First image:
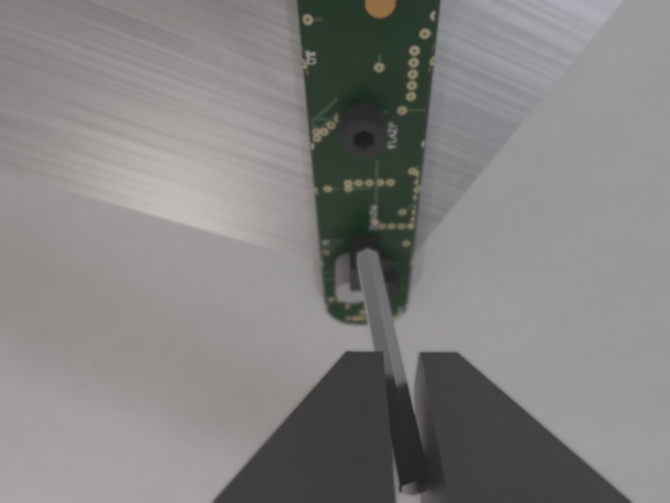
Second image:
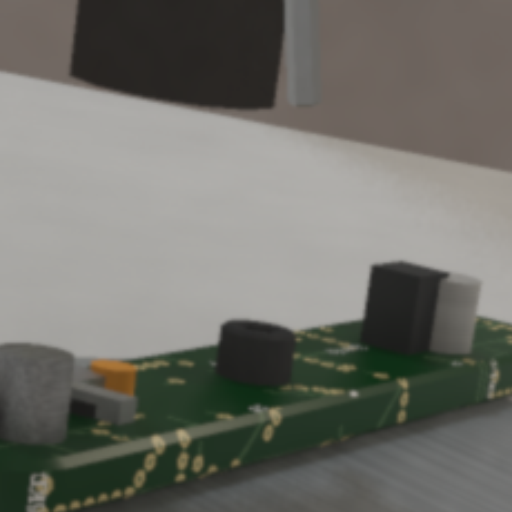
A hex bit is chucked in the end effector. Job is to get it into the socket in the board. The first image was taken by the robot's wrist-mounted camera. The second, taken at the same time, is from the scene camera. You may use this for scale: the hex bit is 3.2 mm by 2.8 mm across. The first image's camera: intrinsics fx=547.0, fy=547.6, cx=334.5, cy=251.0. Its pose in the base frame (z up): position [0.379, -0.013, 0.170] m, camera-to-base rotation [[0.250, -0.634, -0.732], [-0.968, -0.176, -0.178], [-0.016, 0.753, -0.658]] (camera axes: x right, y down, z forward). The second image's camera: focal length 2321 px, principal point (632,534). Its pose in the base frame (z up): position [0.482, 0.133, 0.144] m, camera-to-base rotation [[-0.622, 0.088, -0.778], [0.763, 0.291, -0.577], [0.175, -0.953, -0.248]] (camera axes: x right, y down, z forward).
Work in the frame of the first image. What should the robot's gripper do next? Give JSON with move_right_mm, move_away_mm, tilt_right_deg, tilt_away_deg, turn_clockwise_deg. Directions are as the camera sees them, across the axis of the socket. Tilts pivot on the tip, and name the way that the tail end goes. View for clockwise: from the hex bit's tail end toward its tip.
{"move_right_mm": 0.1, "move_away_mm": -2.6, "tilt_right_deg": -7, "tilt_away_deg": 8, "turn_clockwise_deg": -1}

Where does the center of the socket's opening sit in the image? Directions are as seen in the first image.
(363,140)

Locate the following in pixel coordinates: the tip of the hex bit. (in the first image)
(366,256)

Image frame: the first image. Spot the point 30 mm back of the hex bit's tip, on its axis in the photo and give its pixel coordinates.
(410,466)

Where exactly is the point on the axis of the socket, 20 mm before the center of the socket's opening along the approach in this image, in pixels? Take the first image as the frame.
(366,234)

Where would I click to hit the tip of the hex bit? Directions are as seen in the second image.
(304,103)

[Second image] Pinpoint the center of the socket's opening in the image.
(259,327)

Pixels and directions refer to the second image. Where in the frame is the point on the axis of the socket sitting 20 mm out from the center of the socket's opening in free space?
(288,120)

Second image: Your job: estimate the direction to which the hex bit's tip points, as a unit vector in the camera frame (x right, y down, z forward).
[-0.02, 0.94, 0.34]

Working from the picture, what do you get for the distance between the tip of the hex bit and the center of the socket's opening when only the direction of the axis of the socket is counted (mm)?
21.6 mm

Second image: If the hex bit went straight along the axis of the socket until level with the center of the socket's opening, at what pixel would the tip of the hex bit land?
(273,325)

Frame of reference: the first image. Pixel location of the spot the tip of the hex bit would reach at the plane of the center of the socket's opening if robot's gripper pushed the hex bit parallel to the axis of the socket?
(363,154)

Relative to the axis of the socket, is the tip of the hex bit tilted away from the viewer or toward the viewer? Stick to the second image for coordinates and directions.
away

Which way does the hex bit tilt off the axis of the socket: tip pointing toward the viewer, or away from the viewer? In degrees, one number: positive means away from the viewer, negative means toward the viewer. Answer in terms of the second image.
+4
